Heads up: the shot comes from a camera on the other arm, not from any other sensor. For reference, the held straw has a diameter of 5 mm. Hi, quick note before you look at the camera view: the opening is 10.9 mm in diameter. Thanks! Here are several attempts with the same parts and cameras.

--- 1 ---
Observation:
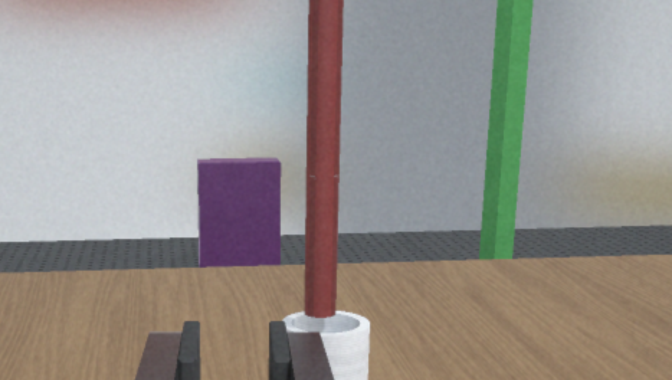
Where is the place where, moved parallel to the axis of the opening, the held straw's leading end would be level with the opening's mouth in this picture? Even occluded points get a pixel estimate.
x=319, y=326
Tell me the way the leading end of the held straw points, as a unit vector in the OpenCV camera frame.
[0.01, 0.95, 0.32]

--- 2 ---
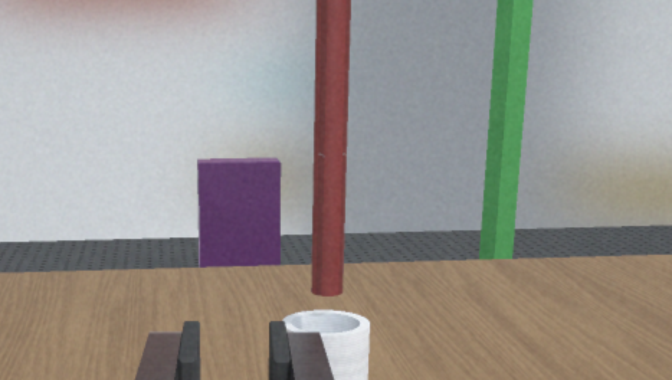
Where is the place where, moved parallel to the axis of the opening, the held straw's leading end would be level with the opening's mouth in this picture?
x=326, y=324
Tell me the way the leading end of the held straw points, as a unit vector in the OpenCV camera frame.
[0.01, 0.94, 0.33]

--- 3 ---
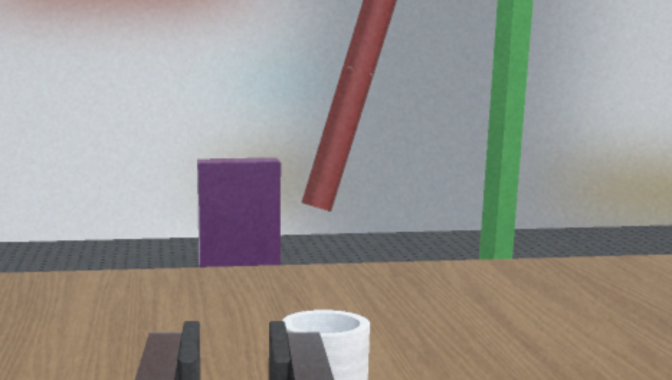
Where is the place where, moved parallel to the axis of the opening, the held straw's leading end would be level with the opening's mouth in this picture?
x=314, y=314
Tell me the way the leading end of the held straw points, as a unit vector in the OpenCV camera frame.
[-0.28, 0.94, 0.16]

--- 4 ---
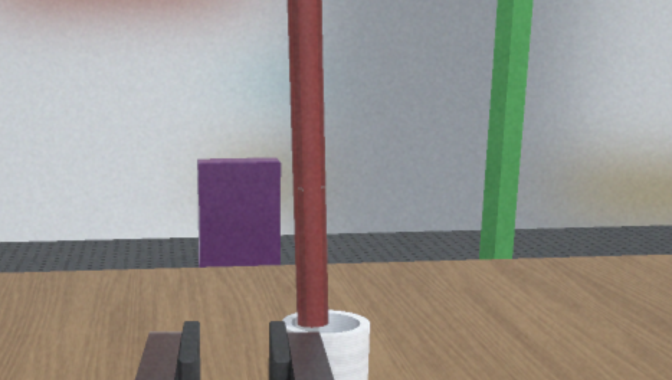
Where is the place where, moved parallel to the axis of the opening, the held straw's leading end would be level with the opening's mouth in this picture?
x=312, y=324
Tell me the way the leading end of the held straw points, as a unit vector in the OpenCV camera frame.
[0.05, 0.95, 0.31]
